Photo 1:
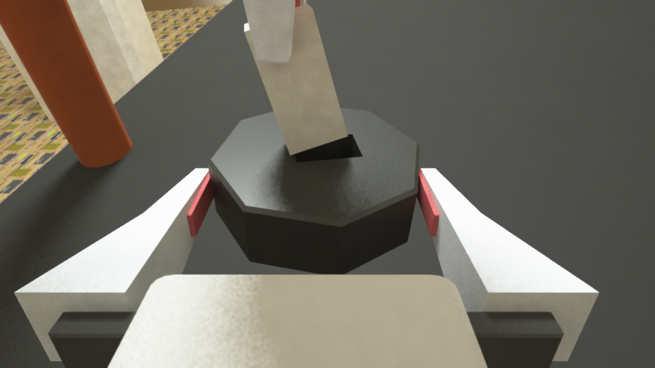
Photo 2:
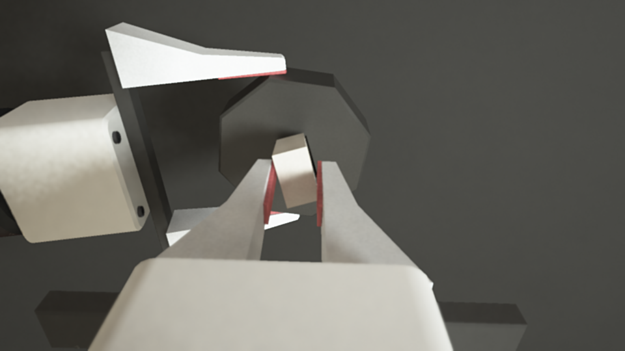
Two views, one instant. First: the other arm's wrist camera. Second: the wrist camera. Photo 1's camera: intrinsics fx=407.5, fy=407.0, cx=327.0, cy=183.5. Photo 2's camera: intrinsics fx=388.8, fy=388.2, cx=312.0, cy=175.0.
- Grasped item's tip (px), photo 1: (316, 138)
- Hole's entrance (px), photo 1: (325, 147)
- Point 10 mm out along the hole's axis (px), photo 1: (326, 119)
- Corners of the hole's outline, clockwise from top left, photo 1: (291, 138), (352, 134), (362, 156), (296, 162)
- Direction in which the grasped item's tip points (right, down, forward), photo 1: [0.26, 0.81, 0.53]
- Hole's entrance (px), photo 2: (297, 160)
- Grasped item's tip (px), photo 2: (295, 157)
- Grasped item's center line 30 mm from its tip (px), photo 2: (296, 173)
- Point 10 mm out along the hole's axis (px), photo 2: (296, 171)
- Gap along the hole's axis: 0.3 cm
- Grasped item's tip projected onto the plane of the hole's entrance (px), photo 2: (296, 153)
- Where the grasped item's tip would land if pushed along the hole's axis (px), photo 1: (316, 147)
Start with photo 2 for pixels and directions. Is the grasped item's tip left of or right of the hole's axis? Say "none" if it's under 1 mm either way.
none
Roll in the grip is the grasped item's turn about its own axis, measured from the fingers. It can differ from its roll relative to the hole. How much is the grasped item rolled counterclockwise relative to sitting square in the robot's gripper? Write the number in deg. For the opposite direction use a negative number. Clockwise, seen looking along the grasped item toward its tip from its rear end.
16
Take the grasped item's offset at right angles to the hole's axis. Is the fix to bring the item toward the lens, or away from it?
Away from the lens, 3 mm.
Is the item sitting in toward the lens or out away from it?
in
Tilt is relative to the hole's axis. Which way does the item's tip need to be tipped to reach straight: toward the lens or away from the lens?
Toward the lens, by 17°.
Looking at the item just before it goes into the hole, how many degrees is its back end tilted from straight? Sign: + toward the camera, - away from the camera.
+17°
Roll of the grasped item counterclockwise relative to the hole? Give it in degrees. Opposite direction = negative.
0
